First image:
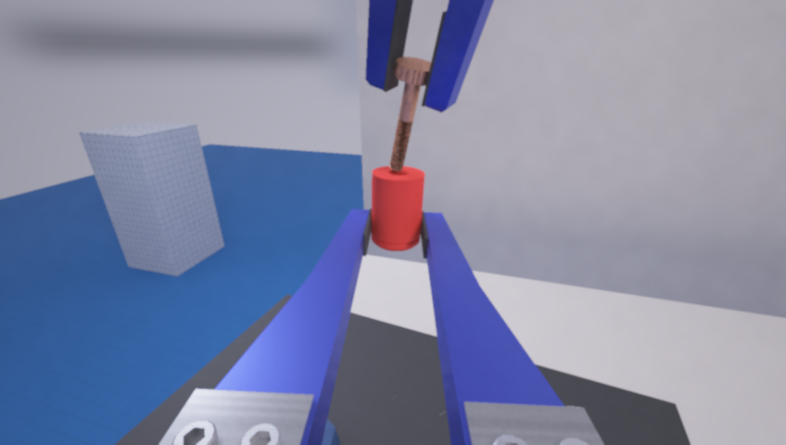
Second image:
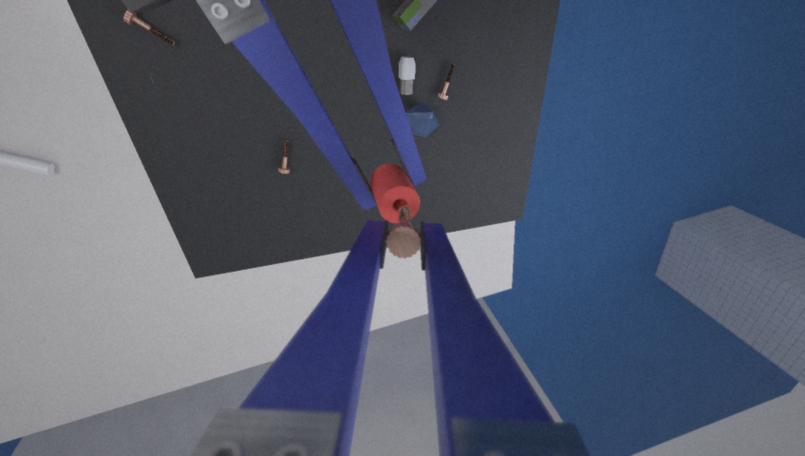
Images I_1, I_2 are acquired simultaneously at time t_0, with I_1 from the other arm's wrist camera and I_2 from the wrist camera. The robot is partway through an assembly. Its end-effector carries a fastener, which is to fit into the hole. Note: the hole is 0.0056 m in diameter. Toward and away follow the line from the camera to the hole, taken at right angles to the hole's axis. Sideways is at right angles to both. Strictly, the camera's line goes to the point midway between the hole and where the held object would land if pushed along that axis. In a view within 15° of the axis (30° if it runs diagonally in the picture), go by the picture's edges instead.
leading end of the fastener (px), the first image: [396, 167]
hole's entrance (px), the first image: [398, 172]
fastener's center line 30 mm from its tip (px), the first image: [413, 80]
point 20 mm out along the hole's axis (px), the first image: [401, 111]
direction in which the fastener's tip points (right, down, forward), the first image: [-0.17, 0.74, 0.65]
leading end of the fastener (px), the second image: [404, 210]
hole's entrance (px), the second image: [399, 205]
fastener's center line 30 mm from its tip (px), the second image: [403, 237]
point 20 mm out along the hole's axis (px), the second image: [411, 230]
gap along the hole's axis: 0.9 mm
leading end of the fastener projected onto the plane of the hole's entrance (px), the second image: [404, 209]
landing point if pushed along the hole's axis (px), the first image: [395, 170]

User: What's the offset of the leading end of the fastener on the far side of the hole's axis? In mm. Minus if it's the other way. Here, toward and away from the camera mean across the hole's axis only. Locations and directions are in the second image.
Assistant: +3.1

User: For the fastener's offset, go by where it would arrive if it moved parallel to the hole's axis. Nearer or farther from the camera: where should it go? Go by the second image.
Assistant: nearer

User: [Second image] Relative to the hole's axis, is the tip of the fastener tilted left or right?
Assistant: right

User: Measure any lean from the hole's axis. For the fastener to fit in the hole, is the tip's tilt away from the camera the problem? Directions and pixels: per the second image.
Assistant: Yes

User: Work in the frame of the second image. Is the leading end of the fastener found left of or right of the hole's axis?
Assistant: right

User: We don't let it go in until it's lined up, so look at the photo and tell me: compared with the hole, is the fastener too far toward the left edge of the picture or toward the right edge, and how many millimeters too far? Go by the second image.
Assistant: Toward the right edge, 1.0 mm

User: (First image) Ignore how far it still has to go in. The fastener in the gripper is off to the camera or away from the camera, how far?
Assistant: Away from the camera, 3.1 mm.

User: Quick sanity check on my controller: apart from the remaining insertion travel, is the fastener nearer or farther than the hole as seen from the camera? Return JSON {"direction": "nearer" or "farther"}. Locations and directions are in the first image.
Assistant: {"direction": "farther"}

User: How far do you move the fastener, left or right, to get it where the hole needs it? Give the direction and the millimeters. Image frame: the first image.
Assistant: 0.9 mm right

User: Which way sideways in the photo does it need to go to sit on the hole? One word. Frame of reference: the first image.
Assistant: right
